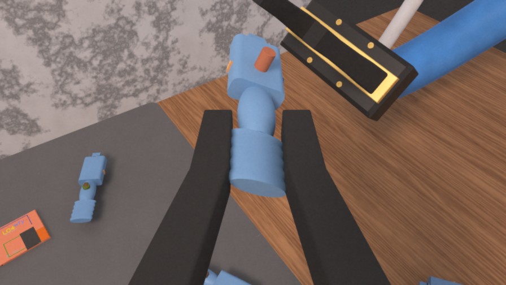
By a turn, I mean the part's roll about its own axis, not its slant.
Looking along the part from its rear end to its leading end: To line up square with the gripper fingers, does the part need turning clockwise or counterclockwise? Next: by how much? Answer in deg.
23.4 degrees counterclockwise
